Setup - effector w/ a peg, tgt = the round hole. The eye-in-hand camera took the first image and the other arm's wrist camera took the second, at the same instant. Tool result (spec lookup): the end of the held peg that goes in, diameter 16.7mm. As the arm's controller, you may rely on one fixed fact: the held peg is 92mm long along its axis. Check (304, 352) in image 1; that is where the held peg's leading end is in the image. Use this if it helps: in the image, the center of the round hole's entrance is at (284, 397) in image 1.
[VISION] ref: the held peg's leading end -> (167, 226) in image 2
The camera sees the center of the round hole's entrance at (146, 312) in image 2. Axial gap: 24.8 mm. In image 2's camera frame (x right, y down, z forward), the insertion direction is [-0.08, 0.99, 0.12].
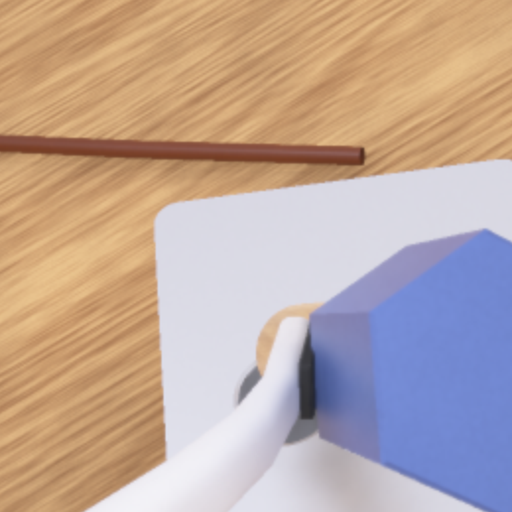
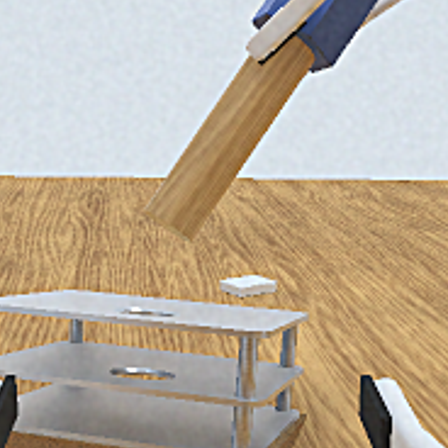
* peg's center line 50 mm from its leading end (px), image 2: (264, 84)
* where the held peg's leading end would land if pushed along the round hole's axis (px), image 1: (316, 405)
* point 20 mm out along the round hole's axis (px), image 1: (271, 355)
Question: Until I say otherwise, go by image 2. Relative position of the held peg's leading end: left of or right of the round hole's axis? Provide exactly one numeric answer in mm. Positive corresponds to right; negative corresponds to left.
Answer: +4.2
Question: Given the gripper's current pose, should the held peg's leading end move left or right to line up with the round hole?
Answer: left
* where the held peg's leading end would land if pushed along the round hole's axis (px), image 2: (161, 311)
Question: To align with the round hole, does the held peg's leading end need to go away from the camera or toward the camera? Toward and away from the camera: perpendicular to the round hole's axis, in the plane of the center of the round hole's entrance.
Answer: toward
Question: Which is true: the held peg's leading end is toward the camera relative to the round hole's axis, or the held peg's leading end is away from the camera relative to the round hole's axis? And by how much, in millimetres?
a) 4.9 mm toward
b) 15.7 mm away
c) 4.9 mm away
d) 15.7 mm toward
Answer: c
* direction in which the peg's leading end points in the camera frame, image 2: [-0.56, 0.83, 0.00]
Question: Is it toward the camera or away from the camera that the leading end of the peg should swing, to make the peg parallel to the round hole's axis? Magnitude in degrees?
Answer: away, 7°
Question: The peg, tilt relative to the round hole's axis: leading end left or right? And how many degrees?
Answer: left, 30°
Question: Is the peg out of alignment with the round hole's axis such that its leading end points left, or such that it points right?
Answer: left
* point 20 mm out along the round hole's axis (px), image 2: (151, 242)
